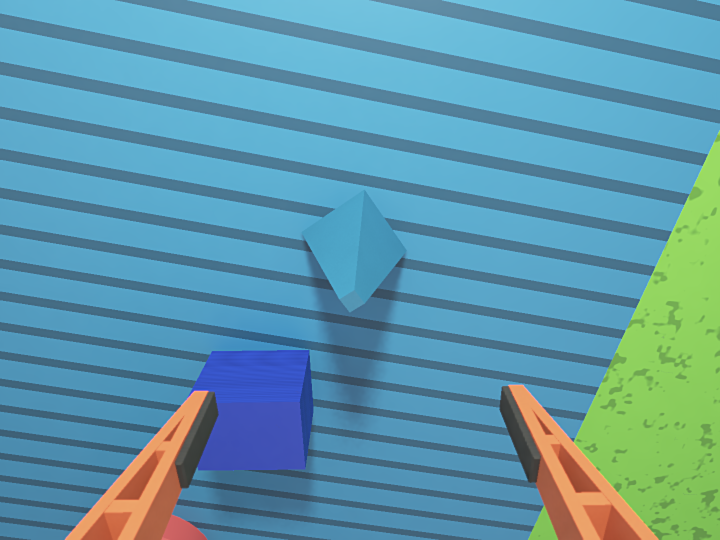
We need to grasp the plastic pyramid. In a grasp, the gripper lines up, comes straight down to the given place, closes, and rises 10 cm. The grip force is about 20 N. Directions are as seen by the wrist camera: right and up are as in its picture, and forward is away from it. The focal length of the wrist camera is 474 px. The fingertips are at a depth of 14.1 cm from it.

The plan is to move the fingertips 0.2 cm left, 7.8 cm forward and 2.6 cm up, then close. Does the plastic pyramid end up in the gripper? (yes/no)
no
